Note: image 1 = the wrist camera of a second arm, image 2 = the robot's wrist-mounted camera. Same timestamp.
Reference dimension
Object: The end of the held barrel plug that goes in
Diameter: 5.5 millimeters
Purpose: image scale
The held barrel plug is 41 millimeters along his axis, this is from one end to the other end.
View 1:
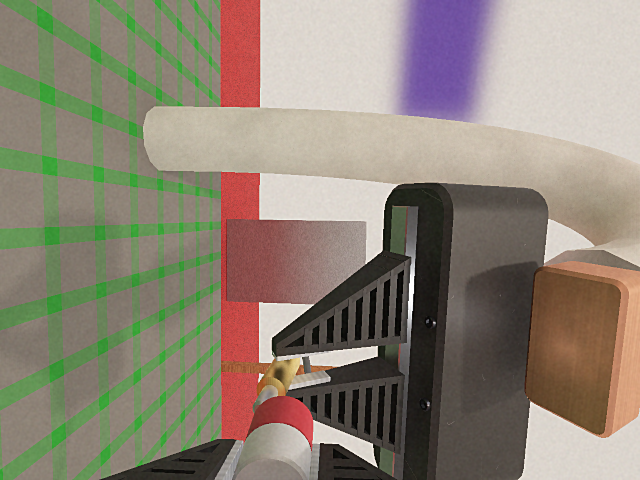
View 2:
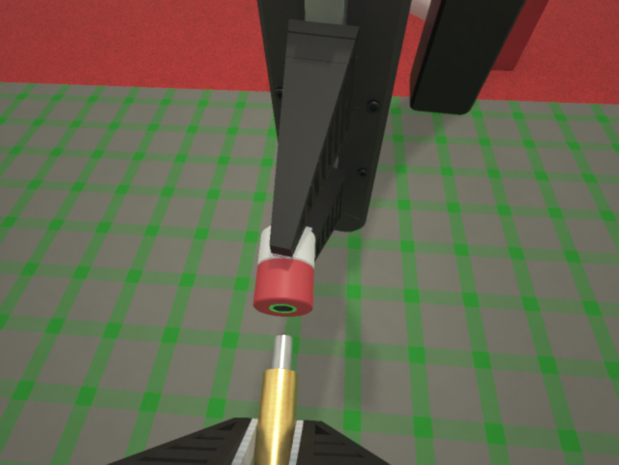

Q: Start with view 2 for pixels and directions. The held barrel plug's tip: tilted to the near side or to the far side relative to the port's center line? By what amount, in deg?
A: far side, 8°
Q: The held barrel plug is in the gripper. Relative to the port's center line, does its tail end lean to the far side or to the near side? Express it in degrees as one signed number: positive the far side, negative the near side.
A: -8
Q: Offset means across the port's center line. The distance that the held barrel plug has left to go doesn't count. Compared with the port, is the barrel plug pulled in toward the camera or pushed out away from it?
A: Pushed out
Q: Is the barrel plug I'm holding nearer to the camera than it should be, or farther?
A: It's farther than it should be.
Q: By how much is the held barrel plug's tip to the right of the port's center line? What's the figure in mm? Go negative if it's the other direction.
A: 0.9
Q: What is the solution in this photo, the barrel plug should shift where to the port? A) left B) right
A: A
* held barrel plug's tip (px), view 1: [260, 410]
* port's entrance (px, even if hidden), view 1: [283, 423]
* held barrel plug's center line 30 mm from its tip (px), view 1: [285, 365]
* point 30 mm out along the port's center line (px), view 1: [292, 373]
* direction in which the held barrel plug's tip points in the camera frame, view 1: [-0.16, 0.11, -0.98]
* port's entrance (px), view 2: [282, 308]
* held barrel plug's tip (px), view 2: [283, 335]
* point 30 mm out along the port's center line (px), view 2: [273, 428]
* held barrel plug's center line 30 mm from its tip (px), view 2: [274, 454]
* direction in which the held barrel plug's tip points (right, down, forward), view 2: [0.03, -0.79, 0.61]
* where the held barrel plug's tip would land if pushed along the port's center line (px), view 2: [285, 316]
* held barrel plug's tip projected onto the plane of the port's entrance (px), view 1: [256, 423]
